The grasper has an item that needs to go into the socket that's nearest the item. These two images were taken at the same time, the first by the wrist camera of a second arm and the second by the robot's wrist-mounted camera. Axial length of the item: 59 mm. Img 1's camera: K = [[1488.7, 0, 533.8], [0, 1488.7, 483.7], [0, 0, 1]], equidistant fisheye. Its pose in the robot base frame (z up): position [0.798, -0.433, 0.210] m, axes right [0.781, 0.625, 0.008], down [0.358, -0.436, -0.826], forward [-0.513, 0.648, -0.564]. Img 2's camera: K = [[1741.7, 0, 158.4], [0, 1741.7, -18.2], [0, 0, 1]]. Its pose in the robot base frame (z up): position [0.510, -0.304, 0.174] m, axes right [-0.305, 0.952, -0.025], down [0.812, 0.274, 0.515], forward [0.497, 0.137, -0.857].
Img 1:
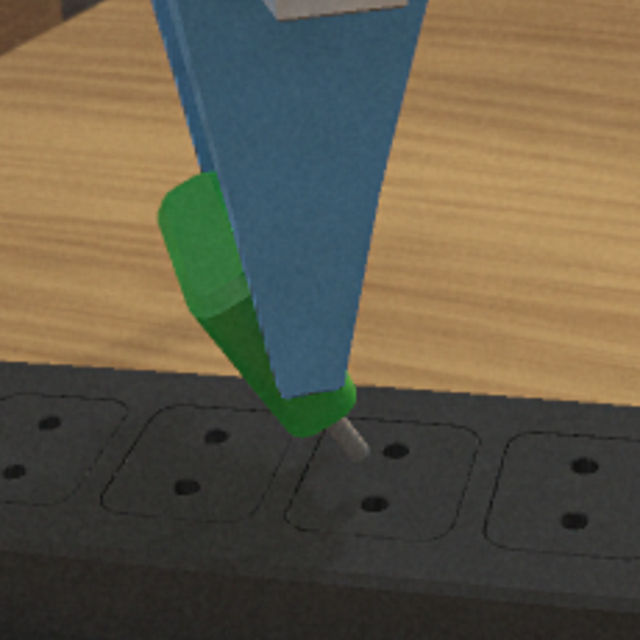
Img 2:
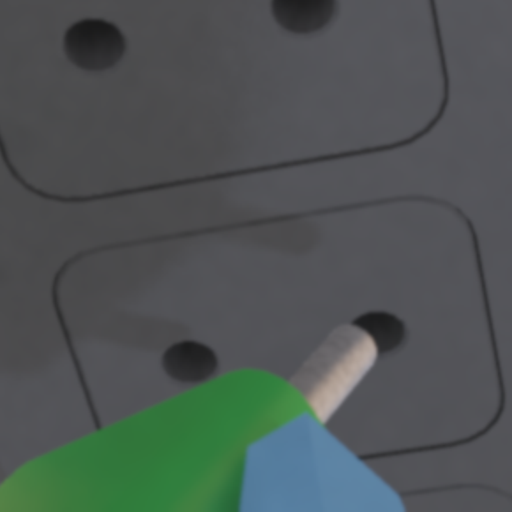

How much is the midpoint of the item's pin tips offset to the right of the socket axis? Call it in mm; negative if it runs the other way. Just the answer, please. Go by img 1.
-7.3

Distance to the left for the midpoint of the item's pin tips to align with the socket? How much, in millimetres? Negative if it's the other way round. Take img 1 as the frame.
-7.3

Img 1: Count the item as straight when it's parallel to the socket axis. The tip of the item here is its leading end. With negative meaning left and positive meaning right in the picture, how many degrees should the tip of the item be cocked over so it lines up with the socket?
-22°

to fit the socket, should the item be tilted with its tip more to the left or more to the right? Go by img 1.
left

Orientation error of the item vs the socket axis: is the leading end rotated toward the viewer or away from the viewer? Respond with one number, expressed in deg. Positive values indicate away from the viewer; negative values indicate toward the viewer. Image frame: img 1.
21

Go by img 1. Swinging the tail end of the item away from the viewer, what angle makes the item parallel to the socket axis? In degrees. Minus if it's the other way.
21

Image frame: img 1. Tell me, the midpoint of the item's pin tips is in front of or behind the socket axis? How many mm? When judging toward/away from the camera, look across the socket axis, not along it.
Behind, 2.6 mm

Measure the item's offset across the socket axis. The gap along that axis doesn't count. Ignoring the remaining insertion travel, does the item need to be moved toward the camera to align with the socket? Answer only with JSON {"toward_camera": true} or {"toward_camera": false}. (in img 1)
{"toward_camera": true}

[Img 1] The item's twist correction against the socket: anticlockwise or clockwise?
The twist correction is clockwise.

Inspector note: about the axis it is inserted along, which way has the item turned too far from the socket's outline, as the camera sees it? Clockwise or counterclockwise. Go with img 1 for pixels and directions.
counterclockwise
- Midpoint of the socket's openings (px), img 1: [385, 475]
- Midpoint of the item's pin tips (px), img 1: [344, 420]
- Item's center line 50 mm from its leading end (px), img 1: [226, 264]
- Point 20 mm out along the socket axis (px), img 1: [380, 389]
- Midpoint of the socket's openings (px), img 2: [282, 350]
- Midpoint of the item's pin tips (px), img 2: [277, 378]
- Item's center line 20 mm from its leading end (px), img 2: [170, 496]
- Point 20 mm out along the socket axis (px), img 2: [290, 505]
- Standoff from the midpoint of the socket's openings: 12.0 mm
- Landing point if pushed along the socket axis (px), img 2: [273, 290]
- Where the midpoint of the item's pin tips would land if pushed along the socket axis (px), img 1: [348, 470]

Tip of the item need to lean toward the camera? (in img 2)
Yes

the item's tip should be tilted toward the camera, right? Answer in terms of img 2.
yes

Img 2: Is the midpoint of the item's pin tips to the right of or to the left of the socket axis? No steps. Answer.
Left
